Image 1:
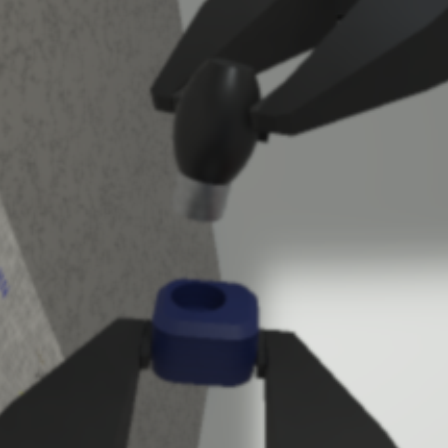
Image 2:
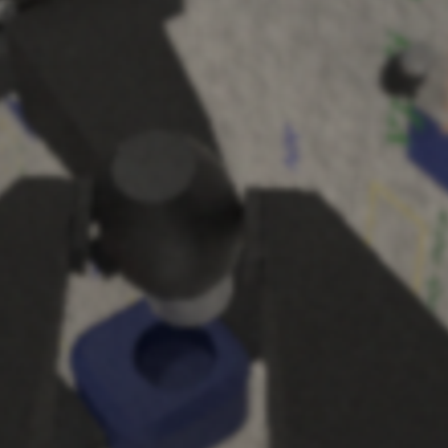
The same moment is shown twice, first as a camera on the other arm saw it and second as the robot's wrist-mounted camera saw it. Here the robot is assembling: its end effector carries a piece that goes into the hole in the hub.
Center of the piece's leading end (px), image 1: (197, 210)
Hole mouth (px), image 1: (198, 296)
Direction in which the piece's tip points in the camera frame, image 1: [-0.23, 0.93, 0.27]
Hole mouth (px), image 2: (174, 354)
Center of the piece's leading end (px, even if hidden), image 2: (189, 288)
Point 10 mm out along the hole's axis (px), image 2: (172, 320)
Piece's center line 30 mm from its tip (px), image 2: (158, 180)
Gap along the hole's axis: 21 mm
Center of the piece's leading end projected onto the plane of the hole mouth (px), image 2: (193, 360)
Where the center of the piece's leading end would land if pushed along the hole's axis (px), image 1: (191, 290)
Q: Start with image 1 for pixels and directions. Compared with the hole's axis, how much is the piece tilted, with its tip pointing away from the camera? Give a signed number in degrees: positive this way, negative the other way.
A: -3
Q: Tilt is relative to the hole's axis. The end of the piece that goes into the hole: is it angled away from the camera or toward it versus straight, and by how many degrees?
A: Toward the camera, 3°
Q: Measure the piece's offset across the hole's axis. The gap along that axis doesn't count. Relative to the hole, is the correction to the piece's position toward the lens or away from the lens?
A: Toward the lens
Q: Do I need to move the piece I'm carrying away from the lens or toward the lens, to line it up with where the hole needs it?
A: I need to move it toward the lens.
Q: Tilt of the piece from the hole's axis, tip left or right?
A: Left
